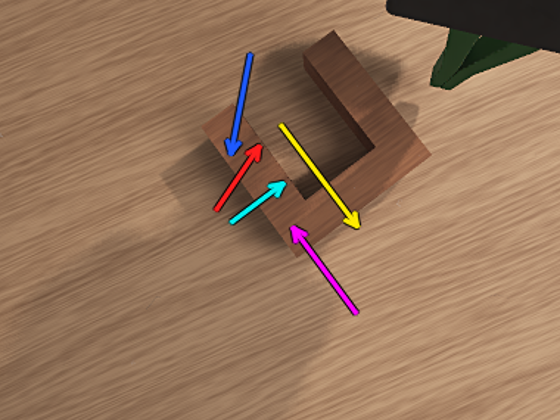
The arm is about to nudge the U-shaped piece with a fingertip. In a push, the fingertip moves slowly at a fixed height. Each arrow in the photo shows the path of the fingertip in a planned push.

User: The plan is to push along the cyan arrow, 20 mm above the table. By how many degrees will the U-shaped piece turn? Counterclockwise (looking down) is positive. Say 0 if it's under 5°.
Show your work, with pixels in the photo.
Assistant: The push goes from [231, 222] to [282, 183].
In the photo, it goes mostly right.
The center of mass is at [323, 154].
The push's line passes through the center of mass.
Pushing right, through the center of mass, slides it with almost no turn.
Answer: 0
